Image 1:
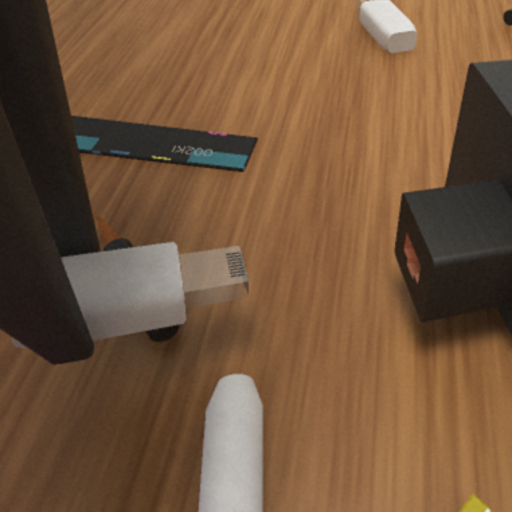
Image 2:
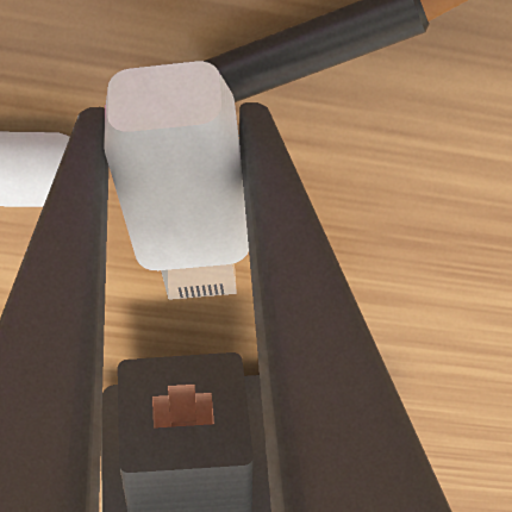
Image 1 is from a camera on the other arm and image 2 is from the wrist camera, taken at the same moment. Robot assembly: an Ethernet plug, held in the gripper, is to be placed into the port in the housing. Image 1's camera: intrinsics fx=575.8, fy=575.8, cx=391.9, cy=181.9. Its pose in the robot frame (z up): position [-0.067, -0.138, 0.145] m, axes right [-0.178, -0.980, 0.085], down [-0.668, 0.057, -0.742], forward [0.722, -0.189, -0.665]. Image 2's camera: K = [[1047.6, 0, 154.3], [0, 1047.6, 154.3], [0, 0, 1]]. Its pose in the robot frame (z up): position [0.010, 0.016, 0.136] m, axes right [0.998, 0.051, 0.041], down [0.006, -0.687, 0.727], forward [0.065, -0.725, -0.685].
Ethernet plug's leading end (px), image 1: x=244, y=271
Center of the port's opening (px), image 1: x=412, y=257
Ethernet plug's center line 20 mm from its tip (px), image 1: x=158, y=285
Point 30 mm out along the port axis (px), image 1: x=299, y=277
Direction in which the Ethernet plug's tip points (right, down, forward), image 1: [0.91, -0.11, 0.39]
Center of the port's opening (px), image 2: x=182, y=410
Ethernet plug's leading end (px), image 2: x=201, y=280
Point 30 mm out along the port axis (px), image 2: x=176, y=326
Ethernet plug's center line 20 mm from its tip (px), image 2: x=188, y=216
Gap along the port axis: 43.1 mm
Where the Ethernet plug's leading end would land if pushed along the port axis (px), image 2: x=207, y=408
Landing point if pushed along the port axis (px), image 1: x=406, y=244
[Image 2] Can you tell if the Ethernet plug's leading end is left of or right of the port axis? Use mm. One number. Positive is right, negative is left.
4.9
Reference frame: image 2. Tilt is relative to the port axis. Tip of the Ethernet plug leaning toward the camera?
No
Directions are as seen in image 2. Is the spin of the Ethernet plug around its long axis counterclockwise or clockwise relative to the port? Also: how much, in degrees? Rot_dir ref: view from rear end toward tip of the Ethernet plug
2 deg clockwise
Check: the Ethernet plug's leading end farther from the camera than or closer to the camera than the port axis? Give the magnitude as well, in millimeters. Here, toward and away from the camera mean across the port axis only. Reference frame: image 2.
0.2 mm farther
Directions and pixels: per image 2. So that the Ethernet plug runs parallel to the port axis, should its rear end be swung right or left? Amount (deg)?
5 deg right
